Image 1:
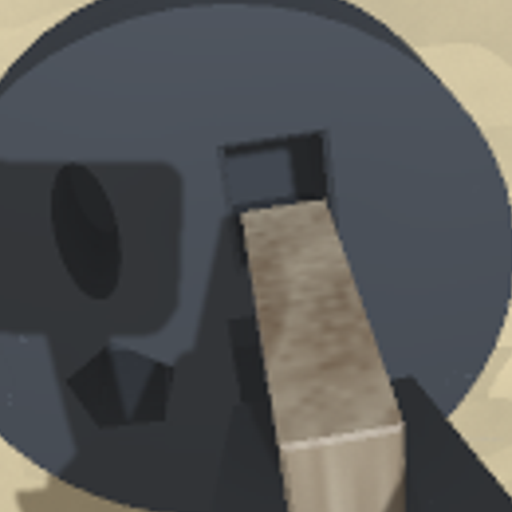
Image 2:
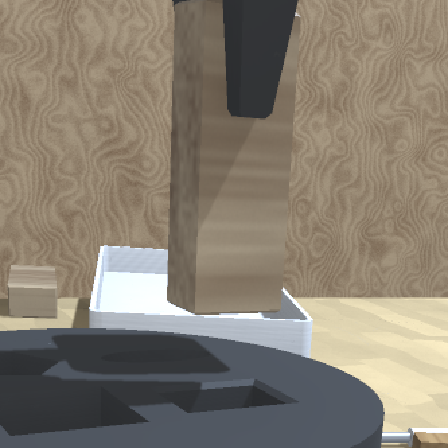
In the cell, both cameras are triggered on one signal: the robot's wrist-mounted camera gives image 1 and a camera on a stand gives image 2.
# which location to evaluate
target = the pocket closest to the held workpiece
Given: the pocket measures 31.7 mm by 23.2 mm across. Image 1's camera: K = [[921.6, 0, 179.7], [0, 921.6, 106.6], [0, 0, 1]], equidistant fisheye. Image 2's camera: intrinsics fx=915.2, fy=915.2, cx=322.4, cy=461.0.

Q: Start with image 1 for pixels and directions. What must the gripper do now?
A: It's lined up and straight, so guide it straight in.
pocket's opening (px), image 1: (281, 204)
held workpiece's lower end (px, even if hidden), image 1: (289, 258)
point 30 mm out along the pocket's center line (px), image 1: (297, 266)
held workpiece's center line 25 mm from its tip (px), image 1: (304, 321)
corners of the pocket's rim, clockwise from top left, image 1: (223, 151), (322, 135), (334, 254), (241, 269)
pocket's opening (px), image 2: (224, 394)
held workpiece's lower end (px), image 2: (223, 308)
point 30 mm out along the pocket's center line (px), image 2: (229, 288)
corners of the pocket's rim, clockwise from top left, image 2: (155, 388), (253, 380), (292, 401), (190, 410)
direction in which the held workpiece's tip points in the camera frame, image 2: [-0.08, 0.94, 0.34]
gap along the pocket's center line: 24.5 mm
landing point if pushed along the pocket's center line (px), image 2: (219, 393)
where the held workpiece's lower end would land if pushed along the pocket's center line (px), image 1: (277, 208)
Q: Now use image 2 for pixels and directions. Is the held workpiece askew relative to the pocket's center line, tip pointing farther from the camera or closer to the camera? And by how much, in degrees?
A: 0.0 degrees
